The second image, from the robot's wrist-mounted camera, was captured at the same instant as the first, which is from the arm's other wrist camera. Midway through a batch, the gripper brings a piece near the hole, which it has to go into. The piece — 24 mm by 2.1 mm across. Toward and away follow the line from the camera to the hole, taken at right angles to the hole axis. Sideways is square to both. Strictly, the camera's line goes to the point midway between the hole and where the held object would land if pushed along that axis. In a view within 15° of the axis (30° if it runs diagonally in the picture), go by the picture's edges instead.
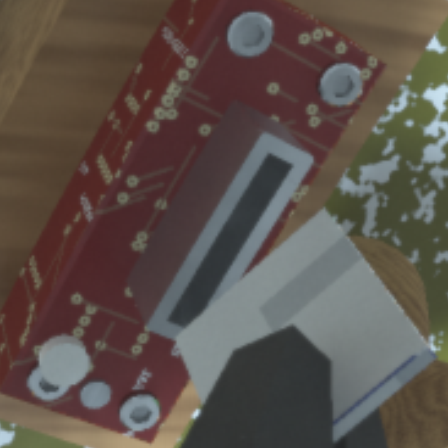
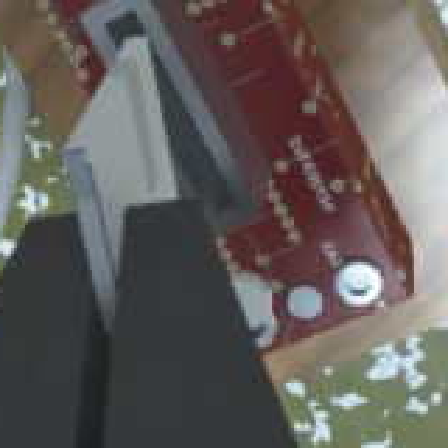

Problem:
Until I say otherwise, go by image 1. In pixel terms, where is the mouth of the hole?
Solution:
[228, 243]
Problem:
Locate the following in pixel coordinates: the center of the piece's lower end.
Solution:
[252, 277]
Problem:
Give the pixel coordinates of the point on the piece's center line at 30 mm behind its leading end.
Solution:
[332, 418]
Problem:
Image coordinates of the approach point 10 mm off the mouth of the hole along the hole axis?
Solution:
[250, 277]
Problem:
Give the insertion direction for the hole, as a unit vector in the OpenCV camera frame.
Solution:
[-0.37, -0.55, 0.75]
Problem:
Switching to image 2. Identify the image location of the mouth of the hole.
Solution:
[172, 116]
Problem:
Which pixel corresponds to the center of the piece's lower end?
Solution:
[158, 143]
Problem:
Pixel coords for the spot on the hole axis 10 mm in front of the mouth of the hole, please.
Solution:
[157, 144]
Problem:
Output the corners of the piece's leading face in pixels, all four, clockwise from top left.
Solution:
[127, 37], [147, 35], [187, 243], [168, 245]
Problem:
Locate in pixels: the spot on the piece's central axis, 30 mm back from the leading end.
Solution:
[107, 270]
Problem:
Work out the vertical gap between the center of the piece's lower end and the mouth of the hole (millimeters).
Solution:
10.1 mm
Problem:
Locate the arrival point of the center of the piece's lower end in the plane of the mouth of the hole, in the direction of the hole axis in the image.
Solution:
[172, 114]
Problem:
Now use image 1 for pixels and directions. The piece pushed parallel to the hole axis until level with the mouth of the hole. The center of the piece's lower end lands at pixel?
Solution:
[230, 243]
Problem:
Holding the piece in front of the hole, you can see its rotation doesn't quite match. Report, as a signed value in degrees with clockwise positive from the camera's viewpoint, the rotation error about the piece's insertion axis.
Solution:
+18 degrees
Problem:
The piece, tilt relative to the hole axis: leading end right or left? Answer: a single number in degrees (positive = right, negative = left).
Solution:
1
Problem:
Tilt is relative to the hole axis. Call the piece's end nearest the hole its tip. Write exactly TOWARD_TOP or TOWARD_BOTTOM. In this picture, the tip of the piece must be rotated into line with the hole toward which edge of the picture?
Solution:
TOWARD_BOTTOM
